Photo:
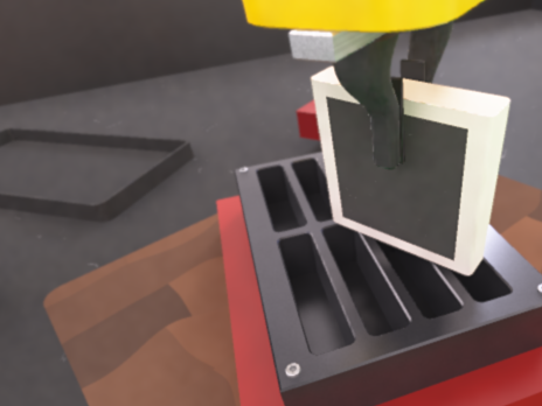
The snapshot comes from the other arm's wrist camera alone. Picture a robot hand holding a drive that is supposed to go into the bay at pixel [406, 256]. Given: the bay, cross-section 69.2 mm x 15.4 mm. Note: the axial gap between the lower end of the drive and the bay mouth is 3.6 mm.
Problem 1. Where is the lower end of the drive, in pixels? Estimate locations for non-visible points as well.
(403, 237)
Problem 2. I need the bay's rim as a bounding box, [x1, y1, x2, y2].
[362, 210, 464, 319]
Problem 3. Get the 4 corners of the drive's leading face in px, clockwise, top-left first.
(331, 220), (349, 204), (484, 255), (469, 276)
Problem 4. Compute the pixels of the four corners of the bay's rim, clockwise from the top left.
(362, 217), (392, 210), (464, 307), (426, 319)
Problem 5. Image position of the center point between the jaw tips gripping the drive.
(403, 150)
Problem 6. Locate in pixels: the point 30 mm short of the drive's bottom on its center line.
(402, 177)
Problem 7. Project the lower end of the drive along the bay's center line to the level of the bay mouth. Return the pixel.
(403, 243)
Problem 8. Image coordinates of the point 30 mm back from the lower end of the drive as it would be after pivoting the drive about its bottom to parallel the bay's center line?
(403, 174)
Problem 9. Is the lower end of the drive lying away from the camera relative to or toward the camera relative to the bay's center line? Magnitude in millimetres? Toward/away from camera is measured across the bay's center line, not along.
away, 8.7 mm
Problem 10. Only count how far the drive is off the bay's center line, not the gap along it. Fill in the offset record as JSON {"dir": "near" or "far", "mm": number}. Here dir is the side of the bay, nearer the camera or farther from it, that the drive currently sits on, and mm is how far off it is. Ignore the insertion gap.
{"dir": "far", "mm": 8.7}
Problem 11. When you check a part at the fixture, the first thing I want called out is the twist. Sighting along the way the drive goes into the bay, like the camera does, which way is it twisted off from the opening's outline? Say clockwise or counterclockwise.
counterclockwise
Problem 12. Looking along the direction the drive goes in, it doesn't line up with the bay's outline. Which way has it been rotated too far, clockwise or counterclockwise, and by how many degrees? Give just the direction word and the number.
counterclockwise 35
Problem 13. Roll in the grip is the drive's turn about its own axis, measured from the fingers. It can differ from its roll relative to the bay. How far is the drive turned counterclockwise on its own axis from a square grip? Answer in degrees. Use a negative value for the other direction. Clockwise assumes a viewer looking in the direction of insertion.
-6
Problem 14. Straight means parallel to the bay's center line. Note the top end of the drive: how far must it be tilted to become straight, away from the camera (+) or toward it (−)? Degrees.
4°
